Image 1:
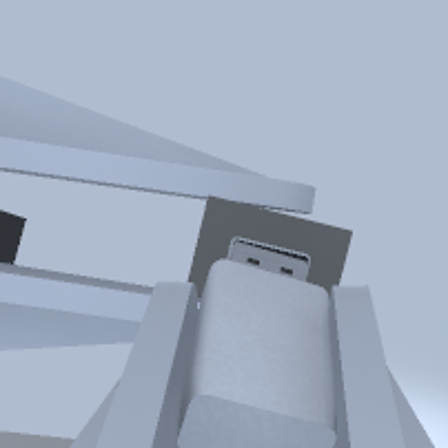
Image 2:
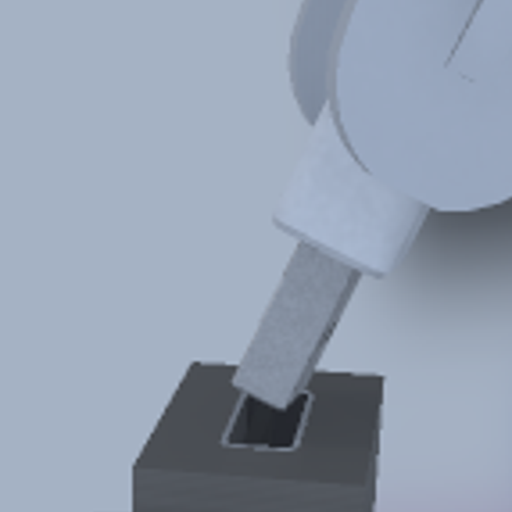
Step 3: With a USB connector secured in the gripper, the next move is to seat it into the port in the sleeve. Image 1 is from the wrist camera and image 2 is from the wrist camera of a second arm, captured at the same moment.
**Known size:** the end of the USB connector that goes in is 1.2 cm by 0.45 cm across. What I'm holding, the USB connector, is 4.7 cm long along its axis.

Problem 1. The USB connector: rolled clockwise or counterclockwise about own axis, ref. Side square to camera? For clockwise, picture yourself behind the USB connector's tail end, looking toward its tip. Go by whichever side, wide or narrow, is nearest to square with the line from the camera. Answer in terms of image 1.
clockwise

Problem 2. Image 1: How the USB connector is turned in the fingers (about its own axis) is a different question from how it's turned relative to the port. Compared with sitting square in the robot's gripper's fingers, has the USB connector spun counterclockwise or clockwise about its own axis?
clockwise

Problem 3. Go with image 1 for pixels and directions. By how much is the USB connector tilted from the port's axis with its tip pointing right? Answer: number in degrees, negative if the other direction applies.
-3

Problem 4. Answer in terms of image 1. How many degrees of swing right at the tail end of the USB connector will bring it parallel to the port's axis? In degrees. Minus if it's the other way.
-3

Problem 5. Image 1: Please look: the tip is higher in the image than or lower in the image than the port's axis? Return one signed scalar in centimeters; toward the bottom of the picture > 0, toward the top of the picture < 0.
-0.01

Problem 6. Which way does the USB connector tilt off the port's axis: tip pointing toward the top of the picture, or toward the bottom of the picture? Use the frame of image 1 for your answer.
up

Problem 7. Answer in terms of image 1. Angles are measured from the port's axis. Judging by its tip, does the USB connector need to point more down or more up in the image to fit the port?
down
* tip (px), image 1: (266, 262)
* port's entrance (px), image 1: (267, 263)
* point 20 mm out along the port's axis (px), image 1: (254, 266)
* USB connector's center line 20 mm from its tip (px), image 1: (263, 324)
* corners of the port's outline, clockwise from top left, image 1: (234, 238), (308, 257), (301, 287), (227, 268)
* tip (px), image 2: (269, 387)
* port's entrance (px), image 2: (269, 417)
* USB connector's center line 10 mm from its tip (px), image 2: (326, 271)
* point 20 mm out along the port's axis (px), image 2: (278, 159)
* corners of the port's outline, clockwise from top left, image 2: (249, 389), (309, 393), (292, 449), (225, 443)
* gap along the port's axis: 0.25 cm
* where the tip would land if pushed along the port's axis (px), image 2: (268, 417)
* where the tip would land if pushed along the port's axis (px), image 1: (268, 262)

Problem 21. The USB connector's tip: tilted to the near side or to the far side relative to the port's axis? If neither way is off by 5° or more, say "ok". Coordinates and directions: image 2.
near side

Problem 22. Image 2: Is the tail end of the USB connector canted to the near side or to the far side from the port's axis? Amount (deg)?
7° to the far side
